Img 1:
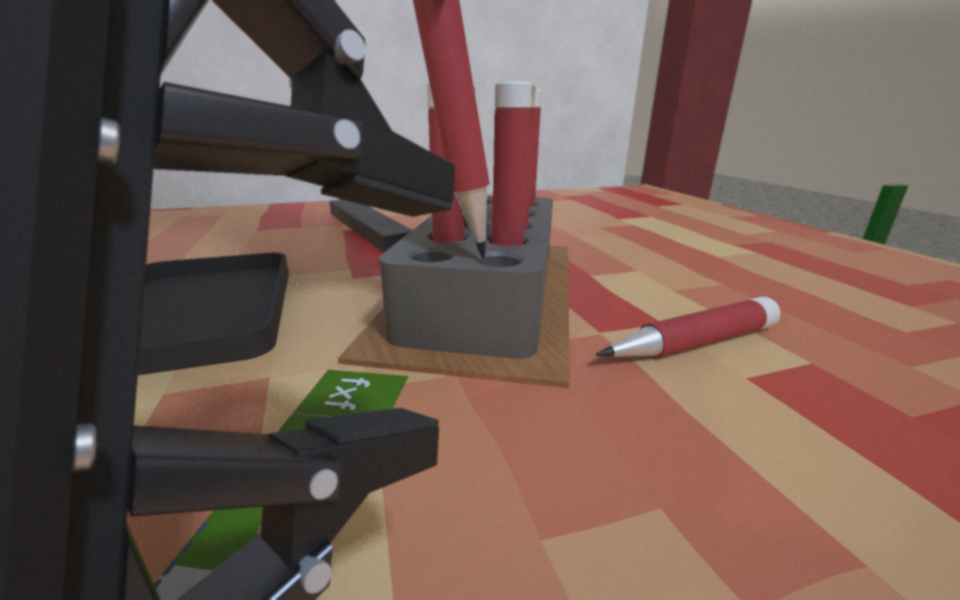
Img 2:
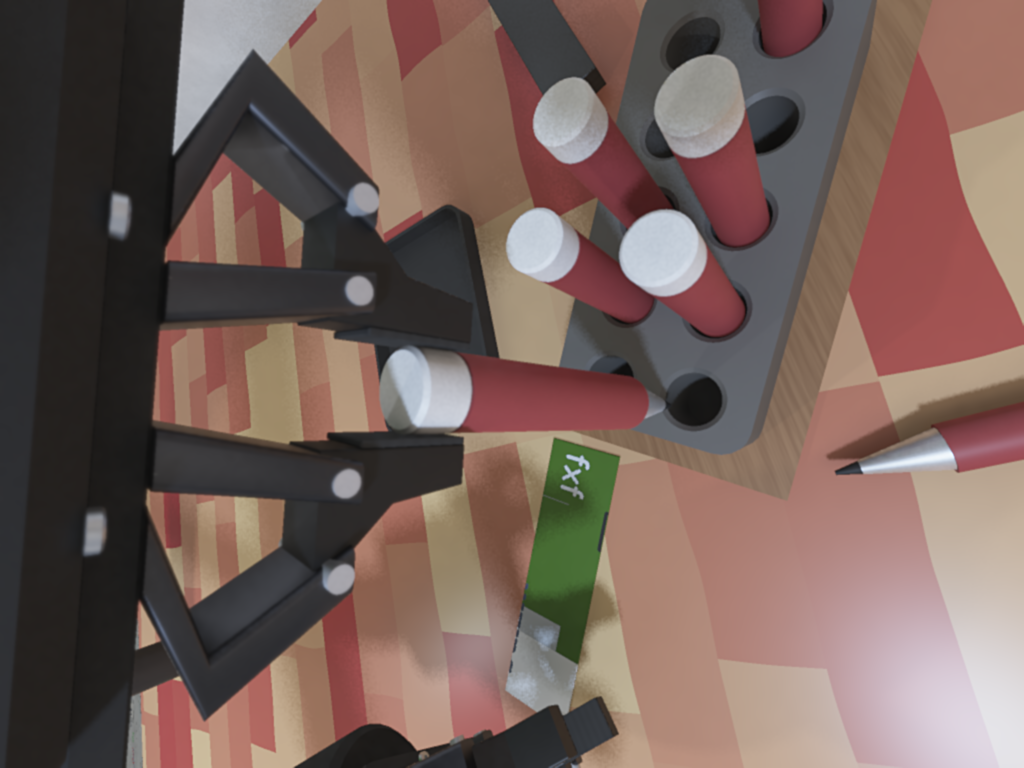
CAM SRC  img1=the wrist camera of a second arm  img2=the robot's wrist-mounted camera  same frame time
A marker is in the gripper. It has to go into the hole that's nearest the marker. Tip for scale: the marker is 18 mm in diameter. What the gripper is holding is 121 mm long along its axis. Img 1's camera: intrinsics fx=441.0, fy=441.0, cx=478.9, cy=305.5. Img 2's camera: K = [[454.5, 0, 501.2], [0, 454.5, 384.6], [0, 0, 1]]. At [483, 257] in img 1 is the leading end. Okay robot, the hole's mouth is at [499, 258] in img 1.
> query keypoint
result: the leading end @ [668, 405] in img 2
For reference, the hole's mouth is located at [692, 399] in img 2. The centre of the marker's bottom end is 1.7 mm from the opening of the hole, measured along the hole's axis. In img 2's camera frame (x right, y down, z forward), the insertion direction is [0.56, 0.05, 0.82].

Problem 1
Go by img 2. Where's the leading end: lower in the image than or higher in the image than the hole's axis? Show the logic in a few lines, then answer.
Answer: Leading end at [668, 405], hole at [692, 399]
Gap along the axis ≈ 1.7 mm
Pushed straight in, it lands at [669, 405]
Its miss has a component of 5.8 px toward the bottom of the picture
Scale that way ≈ 2.59 px/mm
Offset = 5.8 / 2.59 = 2.2 mm
So: Lower

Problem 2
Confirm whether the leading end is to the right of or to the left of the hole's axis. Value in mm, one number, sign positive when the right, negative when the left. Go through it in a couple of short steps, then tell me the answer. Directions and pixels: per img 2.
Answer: Leading end at [668, 405], hole at [692, 399]
Gap along the axis ≈ 1.7 mm
Pushed straight in, it lands at [669, 405]
Its miss has a component of 22.4 px to the left
Scale that way ≈ 2.71 px/mm
Offset = 22.4 / 2.71 = 8.3 mm
So: -8.3

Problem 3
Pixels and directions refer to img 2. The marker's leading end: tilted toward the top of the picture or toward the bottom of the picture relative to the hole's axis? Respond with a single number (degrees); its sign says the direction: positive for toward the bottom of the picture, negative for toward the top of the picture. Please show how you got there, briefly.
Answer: Leading end at [668, 405]
50 mm back along its center line: [597, 401]
If it were straight, that would be at [625, 403]
The difference has a component of 2.5 px toward the top of the picture
At about 3.29 px/mm, that's 2.5 / 3.29 = 0.8 mm
Its tail end leans asin(0.8 / 50) = 1° that way, so its leading end points toward the bottom of the picture
So: 1

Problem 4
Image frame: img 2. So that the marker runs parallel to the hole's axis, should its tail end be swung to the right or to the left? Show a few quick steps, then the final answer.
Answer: Leading end at [668, 405]
50 mm back along its center line: [597, 401]
If it were straight, that would be at [625, 403]
The difference has a component of 28.8 px to the left
At about 3.16 px/mm, that's 28.8 / 3.16 = 9.1 mm
Its tail end leans asin(9.1 / 50) = 10° that way, so its leading end points to the right
So: Right

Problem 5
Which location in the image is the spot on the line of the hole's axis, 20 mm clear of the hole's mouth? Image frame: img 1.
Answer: [500, 218]

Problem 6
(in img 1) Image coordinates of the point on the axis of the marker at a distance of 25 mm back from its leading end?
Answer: [473, 206]

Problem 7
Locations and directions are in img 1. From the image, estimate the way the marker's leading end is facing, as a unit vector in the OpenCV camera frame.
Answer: [0.18, 0.90, 0.41]

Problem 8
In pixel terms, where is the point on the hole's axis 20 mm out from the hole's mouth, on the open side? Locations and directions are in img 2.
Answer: [679, 397]

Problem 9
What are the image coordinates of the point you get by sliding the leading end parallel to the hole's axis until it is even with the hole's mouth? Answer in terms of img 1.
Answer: [483, 260]

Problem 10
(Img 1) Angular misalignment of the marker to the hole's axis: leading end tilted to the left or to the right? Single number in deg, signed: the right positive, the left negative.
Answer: 11

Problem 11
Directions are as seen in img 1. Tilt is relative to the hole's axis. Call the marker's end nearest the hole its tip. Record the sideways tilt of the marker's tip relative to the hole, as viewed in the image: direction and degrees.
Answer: Right, 11°
